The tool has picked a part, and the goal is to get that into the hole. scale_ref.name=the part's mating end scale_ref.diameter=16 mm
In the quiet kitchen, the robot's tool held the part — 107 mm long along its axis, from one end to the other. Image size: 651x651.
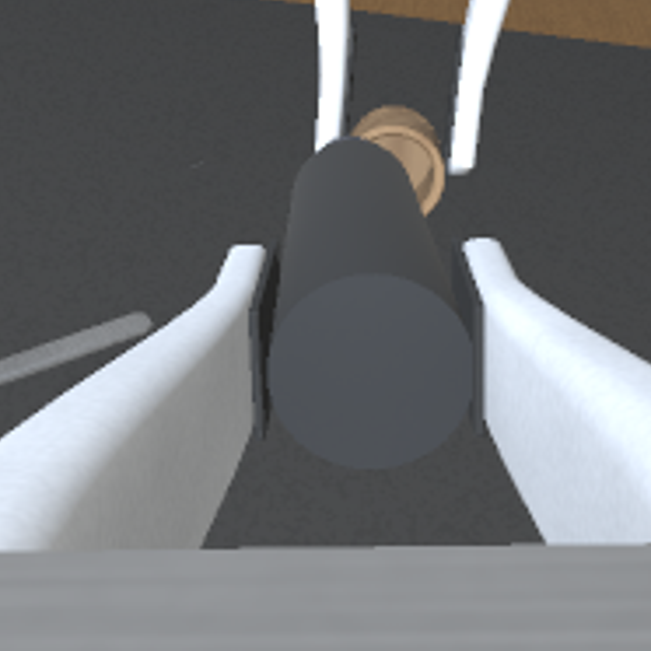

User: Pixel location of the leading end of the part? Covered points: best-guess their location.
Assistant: (350, 174)

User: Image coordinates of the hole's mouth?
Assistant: (392, 177)

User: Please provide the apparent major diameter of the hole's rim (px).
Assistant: 82

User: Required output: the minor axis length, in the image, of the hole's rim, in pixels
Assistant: 80

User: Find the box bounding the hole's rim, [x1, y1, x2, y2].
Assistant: [352, 136, 434, 217]

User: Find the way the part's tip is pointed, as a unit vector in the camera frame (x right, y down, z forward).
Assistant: [0.01, -0.25, 0.97]

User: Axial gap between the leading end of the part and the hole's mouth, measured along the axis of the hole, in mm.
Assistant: Can't tell exactly from nearly end-on: about 0 to 11 mm. A side view would settle it.

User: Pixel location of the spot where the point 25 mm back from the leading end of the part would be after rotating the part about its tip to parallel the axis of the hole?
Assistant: (343, 200)

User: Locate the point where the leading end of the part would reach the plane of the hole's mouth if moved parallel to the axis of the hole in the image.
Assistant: (351, 167)

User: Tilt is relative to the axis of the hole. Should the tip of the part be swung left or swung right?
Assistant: It should be swung right.

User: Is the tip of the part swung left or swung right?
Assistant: It's swung left.

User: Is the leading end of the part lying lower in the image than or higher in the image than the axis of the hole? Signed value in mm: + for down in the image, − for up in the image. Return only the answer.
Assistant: -2

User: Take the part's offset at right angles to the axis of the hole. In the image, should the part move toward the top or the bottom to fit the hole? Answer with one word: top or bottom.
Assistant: bottom
